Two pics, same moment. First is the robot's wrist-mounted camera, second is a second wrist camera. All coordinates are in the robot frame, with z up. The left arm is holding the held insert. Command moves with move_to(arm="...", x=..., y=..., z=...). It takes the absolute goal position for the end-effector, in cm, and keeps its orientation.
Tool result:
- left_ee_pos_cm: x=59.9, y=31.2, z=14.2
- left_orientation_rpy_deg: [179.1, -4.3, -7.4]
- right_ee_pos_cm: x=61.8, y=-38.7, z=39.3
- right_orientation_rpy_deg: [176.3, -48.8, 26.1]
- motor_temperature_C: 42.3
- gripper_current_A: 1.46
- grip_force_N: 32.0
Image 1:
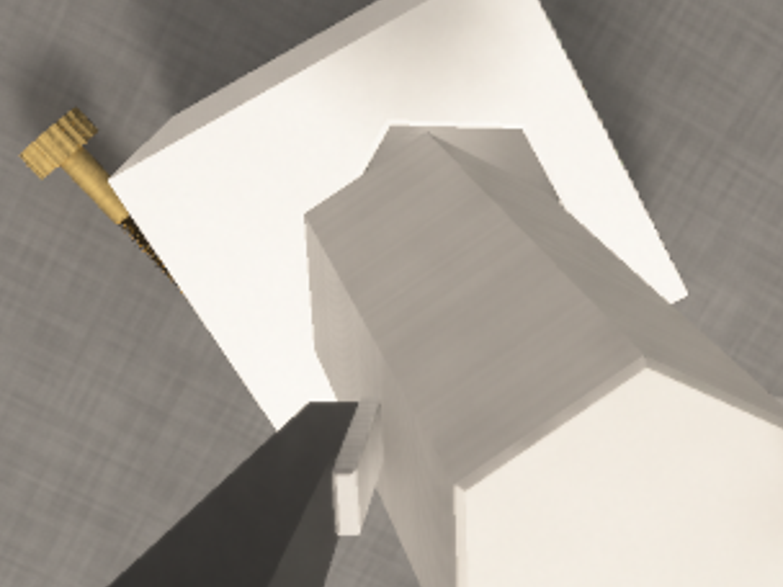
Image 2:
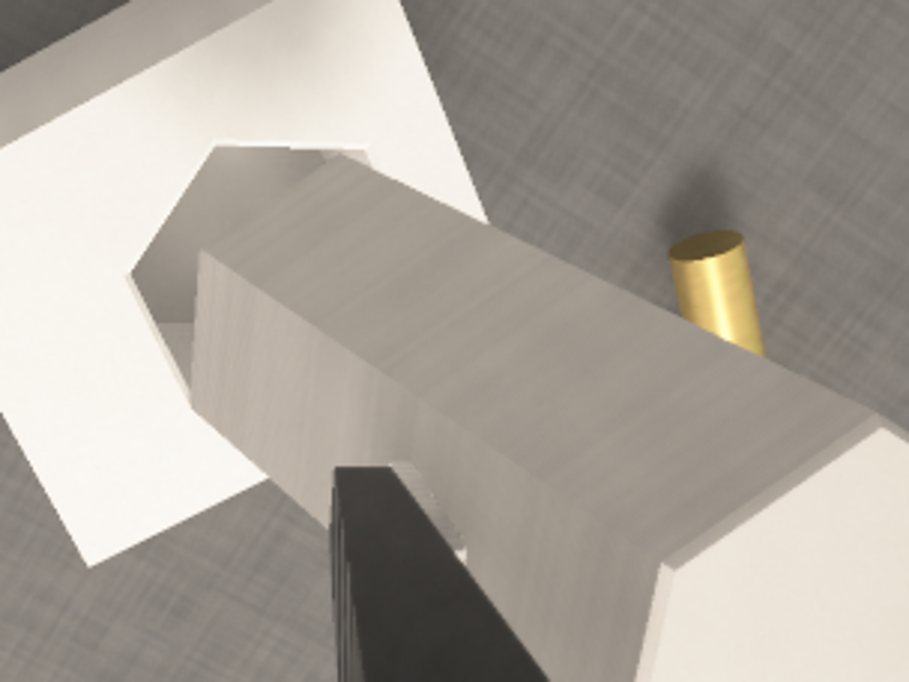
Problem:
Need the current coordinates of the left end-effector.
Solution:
x=59.9, y=31.2, z=14.2
